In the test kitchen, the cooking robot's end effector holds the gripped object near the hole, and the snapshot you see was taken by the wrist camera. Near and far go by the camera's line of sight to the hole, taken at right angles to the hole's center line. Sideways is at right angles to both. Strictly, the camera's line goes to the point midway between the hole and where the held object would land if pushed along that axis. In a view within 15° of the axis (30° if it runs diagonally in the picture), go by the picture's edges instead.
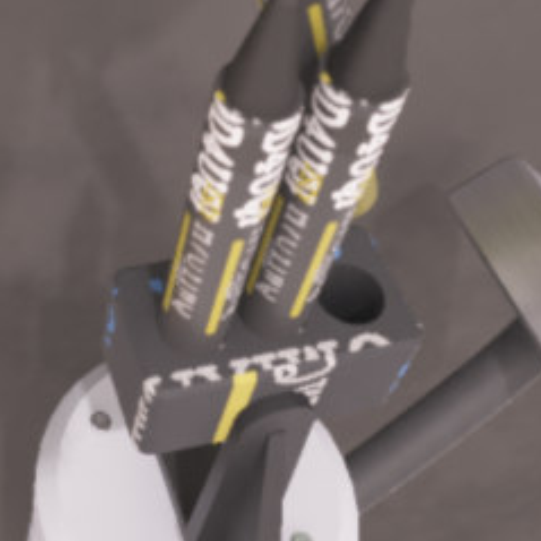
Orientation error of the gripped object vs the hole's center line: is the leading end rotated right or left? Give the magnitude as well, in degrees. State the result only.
Right, 15 degrees
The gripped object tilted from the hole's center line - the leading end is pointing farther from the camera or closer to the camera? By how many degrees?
Farther, 13 degrees
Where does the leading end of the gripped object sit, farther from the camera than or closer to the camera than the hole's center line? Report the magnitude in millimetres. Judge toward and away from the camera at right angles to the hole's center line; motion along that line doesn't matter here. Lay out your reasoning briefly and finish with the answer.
Leading end at [342, 192], hole at [349, 293]
Gap along the axis ≈ 11.7 mm
Pushed straight in, it lands at [326, 230]
Its miss has a component of 47.1 px farther from the camera
Scale that way ≈ 4.75 px/mm
Offset = 47.1 / 4.75 = 9.9 mm
=> Farther, 9.9 mm
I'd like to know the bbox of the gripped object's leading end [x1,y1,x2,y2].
[314, 169, 371, 216]
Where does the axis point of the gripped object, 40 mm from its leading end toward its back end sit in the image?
[313, 50]
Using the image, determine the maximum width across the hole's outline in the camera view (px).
74 px
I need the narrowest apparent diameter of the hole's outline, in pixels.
56 px
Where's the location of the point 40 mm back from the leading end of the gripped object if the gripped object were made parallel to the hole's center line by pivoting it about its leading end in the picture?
[411, 28]
